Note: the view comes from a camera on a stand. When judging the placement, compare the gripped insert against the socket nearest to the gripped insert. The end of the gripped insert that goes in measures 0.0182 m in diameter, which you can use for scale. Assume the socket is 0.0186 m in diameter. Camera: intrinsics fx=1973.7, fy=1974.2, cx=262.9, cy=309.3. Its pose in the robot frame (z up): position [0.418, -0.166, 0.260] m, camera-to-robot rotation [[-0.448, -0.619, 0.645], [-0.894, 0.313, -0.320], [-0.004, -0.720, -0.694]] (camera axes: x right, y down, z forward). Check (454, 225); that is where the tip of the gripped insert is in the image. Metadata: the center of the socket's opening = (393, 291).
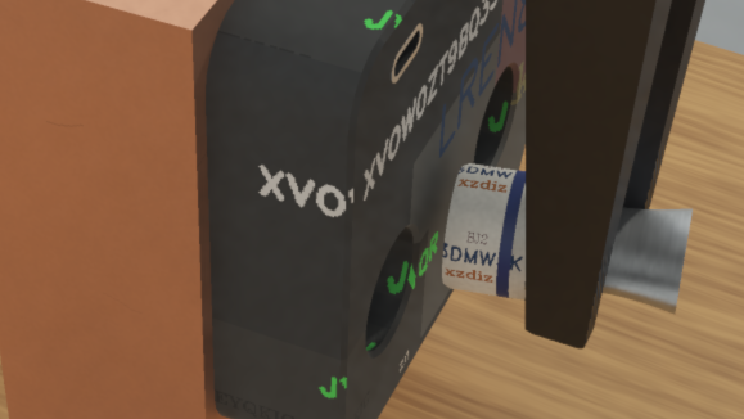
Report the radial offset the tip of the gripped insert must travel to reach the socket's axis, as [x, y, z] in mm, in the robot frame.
[-7.1, 9.1, -5.0]

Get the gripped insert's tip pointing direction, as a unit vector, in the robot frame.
[0.66, 0.75, -0.02]

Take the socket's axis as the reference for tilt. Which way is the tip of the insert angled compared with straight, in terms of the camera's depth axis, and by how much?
Toward the camera, 7°

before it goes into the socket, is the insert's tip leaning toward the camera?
yes

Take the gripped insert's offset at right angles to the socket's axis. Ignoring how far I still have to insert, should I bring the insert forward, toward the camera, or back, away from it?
I should bring it forward.

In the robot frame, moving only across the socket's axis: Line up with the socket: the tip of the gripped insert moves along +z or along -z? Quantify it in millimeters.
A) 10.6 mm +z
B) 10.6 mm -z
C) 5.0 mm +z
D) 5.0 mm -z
D

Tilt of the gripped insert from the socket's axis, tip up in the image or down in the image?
down

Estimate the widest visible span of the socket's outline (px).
129 px

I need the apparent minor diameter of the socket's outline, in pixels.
33 px

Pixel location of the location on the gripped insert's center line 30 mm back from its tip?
(663, 257)

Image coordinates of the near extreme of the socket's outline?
(376, 287)

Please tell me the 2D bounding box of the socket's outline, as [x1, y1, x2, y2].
[367, 228, 418, 352]

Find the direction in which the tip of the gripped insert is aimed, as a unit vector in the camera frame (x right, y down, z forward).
[-0.97, -0.16, 0.20]

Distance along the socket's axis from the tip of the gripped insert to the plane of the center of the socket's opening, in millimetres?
4.4 mm

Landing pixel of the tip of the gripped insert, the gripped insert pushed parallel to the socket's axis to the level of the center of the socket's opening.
(425, 216)

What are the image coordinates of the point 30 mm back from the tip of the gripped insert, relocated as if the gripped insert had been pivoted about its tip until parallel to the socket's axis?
(654, 285)
